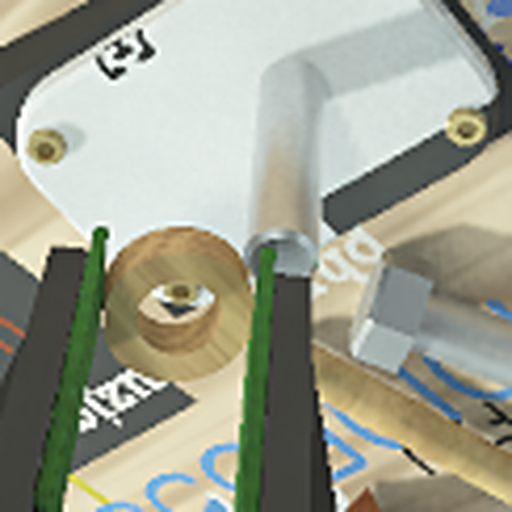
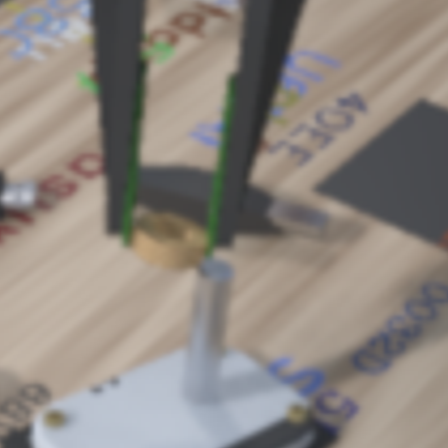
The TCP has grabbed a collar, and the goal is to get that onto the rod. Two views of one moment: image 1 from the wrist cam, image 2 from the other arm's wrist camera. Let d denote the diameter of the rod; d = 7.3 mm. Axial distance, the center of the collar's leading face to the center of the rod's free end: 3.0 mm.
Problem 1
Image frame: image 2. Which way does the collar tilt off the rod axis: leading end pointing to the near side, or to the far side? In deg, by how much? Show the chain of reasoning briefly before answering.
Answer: Leading end at (165, 252)
10 mm back along its center line: (179, 204)
If it were straight, that would be at (170, 206)
The difference has a component of 3.6 px to the far side
At about 2.78 px/mm, that's 3.6 / 2.78 = 1.3 mm
Its tail end leans asin(1.3 / 10) = 7° that way, so its leading end points to the near side
=> Near side, 7°
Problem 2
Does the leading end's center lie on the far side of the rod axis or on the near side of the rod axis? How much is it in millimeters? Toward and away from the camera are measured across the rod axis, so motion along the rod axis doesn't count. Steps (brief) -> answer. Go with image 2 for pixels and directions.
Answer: Image 2: leading end at (165, 252), rod at (215, 266)
Image 1: leading end at (176, 289), rod at (280, 263)
Let g be the gap along the axis, d the offset away from image 2's camera, and s the offset to the right in image 2
s ≈ -9.5 mm
In image 2 it looks 1.3 mm out along the axis: 0.84 g + 0.54 d + 0.01 s = 1.3
In image 1 it looks 3.0 mm out along the axis: 0.64 g - 0.77 d + 0.06 s = 3.0
Solving: g = 3.0 mm, d = -2.1 mm
=> Near side, 2.1 mm
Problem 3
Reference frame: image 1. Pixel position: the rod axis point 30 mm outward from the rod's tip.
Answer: (264, 510)
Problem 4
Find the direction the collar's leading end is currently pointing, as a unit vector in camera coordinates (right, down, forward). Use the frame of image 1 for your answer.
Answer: [-0.12, -0.36, 0.92]
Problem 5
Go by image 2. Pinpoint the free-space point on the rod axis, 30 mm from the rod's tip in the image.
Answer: (234, 124)
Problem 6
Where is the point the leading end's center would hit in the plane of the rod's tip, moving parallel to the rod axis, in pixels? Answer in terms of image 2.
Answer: (164, 266)
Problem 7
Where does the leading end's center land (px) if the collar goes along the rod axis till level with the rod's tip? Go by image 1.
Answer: (179, 268)
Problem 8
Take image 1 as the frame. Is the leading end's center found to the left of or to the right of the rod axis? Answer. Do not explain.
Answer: Left
